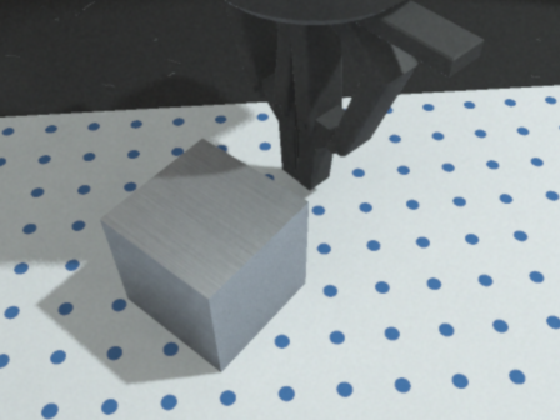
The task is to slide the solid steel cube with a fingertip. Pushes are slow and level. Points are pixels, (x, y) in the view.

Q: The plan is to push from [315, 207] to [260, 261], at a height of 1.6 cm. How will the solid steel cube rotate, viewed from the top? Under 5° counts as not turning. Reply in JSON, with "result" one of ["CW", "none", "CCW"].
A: {"result": "CW"}
